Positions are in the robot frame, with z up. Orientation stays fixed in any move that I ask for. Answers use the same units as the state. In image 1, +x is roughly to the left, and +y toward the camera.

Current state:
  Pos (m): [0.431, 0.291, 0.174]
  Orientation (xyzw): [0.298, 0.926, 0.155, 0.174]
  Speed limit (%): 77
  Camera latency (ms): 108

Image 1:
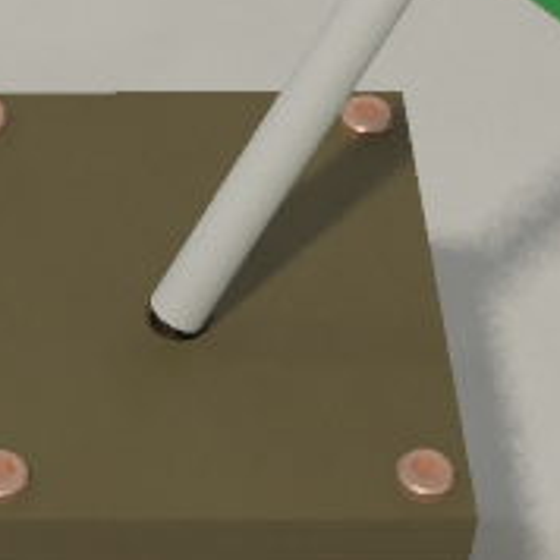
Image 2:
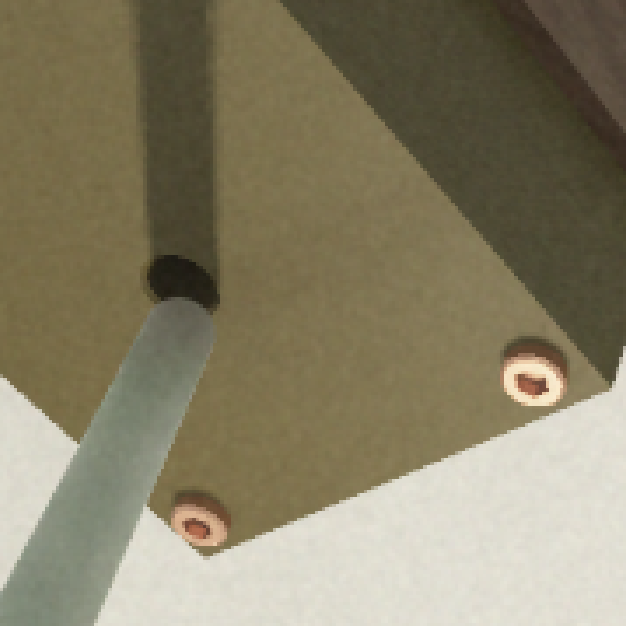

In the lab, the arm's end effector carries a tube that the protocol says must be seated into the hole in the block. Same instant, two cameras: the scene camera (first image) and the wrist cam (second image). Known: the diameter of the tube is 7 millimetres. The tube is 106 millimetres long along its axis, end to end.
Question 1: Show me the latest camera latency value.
108 ms
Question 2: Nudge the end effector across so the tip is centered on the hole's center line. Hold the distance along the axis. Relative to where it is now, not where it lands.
[-0.001, -0.003, 0.000]
